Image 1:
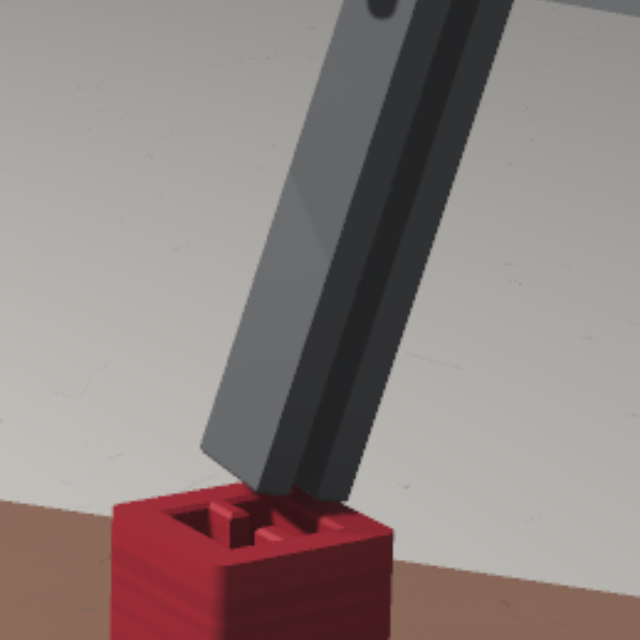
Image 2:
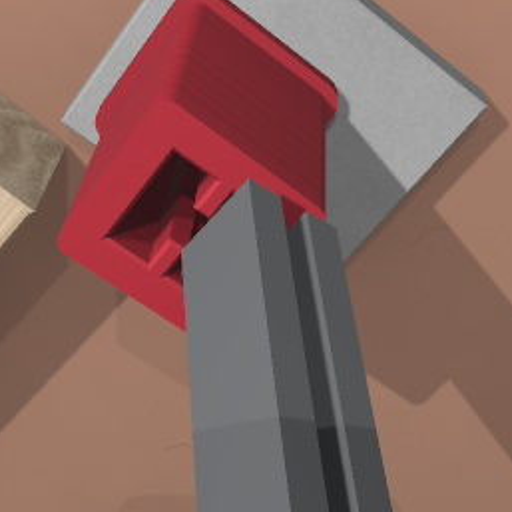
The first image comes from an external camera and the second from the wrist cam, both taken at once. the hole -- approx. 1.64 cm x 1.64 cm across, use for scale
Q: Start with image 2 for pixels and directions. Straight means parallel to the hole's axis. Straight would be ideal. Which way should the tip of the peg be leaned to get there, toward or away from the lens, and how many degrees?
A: Away from the lens, 13°
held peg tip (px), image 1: (272, 477)
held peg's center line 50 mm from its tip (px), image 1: (387, 124)
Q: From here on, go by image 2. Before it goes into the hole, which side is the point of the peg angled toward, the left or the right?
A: It's angled toward the left.
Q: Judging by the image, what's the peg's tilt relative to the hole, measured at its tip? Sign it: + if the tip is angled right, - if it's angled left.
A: -10°
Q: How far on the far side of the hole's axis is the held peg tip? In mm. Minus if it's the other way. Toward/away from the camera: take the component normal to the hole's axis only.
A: -2
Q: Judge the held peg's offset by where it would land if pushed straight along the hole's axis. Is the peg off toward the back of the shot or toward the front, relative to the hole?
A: Toward the front
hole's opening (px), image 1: (252, 519)
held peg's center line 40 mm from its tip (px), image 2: (289, 475)
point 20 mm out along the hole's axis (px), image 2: (173, 306)
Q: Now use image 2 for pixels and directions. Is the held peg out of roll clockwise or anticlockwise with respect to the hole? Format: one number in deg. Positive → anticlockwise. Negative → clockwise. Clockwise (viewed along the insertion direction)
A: -1
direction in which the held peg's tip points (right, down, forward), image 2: [-0.11, -0.74, 0.66]
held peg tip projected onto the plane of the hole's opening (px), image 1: (271, 497)
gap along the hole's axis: 3 mm
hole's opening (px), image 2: (189, 231)
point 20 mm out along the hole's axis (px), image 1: (256, 371)
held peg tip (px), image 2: (258, 236)
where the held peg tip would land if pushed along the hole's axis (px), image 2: (259, 227)
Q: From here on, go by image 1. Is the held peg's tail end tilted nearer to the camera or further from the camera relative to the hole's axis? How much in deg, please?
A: further, 3 degrees
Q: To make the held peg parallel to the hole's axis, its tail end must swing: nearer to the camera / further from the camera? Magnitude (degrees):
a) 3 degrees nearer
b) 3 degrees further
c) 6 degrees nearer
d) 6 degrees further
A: a
